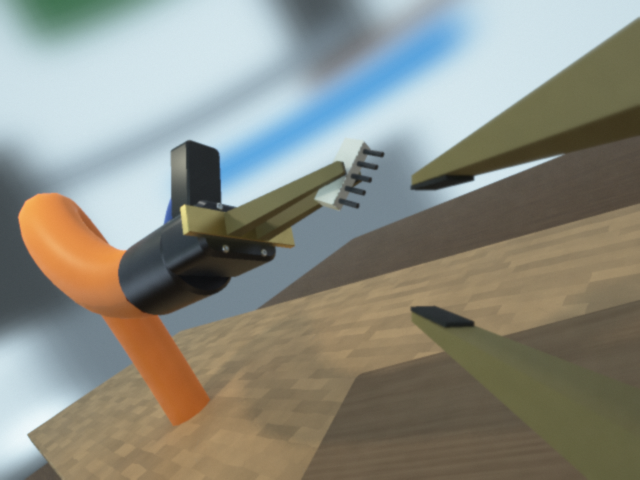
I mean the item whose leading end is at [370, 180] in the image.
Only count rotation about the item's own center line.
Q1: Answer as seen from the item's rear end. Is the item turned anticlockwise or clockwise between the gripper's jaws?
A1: Anticlockwise
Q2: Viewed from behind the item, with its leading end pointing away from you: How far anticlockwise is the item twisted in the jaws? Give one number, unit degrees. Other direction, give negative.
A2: 16
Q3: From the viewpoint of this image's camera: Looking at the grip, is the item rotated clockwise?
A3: Yes
